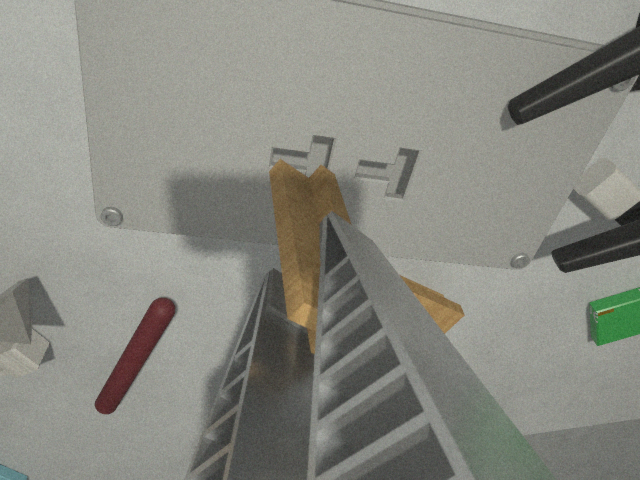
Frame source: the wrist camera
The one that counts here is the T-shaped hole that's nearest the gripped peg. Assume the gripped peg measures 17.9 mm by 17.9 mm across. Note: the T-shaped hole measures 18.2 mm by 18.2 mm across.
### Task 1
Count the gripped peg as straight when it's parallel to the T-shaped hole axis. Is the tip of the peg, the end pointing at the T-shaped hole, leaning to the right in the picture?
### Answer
No

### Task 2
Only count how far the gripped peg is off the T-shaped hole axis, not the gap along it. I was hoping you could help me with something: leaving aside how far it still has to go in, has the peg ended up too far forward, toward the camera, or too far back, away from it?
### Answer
back

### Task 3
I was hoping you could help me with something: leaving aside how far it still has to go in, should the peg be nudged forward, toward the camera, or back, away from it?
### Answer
forward

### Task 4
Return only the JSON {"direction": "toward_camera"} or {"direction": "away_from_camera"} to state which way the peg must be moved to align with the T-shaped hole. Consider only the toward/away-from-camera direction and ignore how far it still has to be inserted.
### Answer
{"direction": "toward_camera"}

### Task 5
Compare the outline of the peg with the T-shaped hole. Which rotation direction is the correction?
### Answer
Counterclockwise

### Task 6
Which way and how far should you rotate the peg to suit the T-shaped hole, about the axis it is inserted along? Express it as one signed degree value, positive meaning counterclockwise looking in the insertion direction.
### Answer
+30°

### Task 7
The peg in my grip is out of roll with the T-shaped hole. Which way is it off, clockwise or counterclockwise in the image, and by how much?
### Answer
Clockwise, by 30°.

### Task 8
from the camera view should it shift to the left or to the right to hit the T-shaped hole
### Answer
to the right

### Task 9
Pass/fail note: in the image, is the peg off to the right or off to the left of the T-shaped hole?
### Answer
Off to the left

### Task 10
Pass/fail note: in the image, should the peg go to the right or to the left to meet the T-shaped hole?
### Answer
To the right
